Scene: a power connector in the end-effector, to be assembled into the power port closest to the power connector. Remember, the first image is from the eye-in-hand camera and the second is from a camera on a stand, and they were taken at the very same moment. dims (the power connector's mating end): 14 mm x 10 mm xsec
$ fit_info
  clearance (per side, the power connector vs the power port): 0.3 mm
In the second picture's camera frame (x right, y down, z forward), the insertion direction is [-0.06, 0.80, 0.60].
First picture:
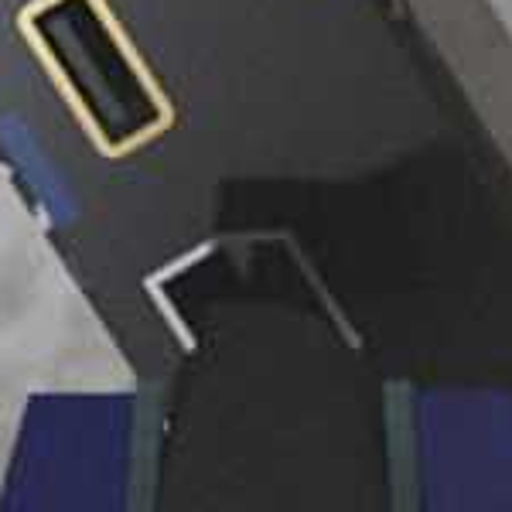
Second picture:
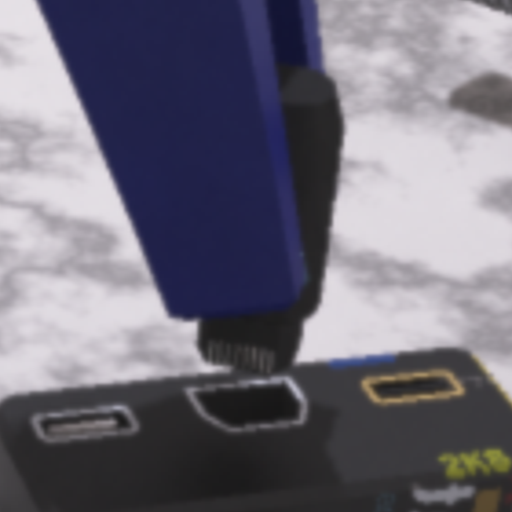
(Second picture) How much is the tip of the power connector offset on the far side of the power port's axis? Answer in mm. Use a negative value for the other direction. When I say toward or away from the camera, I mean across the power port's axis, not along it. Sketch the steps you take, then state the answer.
The second picture: tip at [246, 353], power port at [251, 405]
The first picture: tip at [273, 390], power port at [260, 325]
Let g be the gap along the axis, d the offset away from the second picture's camera, and s the offset to the right in the second picture
s ≈ -1.7 mm
In the second picture it looks 7.1 mm out along the axis: 0.86 g + 0.52 d = 7.1
In the first picture it looks 1.0 mm across the axis (right is positive): -0.99 d - 0.15 s = 1.0
Solving: g = 8.7 mm, d = -0.8 mm
Answer: -0.8
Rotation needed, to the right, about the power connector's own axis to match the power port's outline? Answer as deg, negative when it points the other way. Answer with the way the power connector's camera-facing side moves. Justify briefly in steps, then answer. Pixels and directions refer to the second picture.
Across its tip, its midline runs from [197, 344] to [295, 362]
Matched to the power port, that would run from [199, 358] to [292, 348]
So it's rolled about 32° to the left
Answer: +32
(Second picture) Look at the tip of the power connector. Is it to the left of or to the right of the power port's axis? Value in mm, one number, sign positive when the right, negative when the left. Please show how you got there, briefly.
Tip at [246, 353], power port at [251, 405]
Gap along the axis ≈ 8.7 mm
Pushed straight in, it lands at [239, 406]
Its miss has a component of 12.1 px to the left
Scale that way ≈ 7.09 px/mm
Offset = 12.1 / 7.09 = 1.7 mm
Answer: -1.7
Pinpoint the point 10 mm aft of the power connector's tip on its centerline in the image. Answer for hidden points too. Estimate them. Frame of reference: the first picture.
[273, 450]
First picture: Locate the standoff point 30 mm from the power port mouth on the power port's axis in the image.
[257, 504]
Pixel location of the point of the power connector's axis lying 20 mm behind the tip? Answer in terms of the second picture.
[261, 224]
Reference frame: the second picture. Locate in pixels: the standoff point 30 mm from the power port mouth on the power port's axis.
[275, 215]
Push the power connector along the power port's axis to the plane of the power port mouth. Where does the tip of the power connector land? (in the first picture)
[273, 344]
